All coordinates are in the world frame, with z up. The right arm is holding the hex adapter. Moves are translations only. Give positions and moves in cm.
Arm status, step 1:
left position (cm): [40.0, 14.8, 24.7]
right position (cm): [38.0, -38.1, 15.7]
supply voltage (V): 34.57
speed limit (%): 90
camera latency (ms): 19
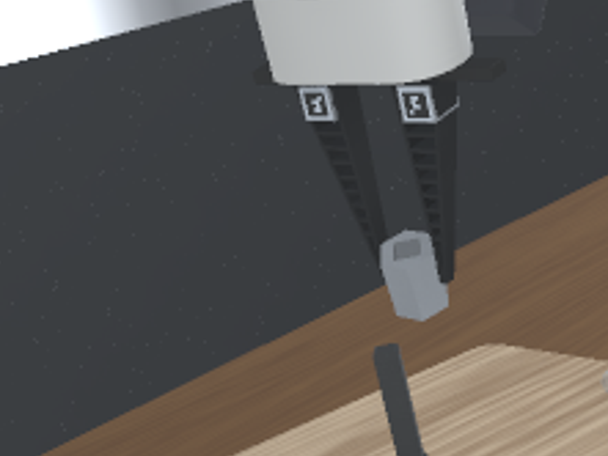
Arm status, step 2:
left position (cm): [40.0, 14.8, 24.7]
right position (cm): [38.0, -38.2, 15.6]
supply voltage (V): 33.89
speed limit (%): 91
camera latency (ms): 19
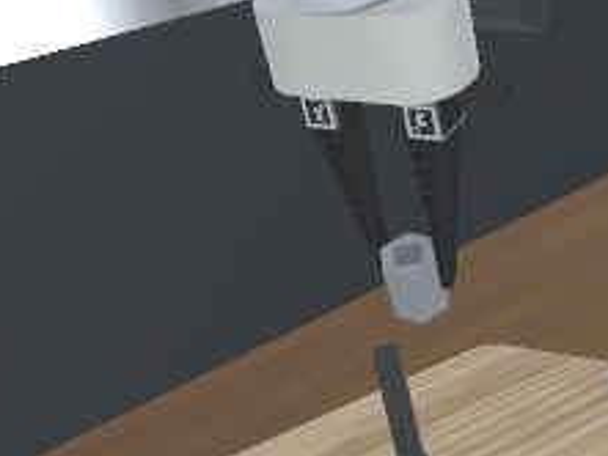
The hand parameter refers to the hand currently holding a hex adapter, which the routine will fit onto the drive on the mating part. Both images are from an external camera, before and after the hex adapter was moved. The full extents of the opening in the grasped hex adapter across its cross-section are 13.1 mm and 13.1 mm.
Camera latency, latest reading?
19 ms

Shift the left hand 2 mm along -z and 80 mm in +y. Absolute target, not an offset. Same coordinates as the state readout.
[40.0, 22.8, 24.5]
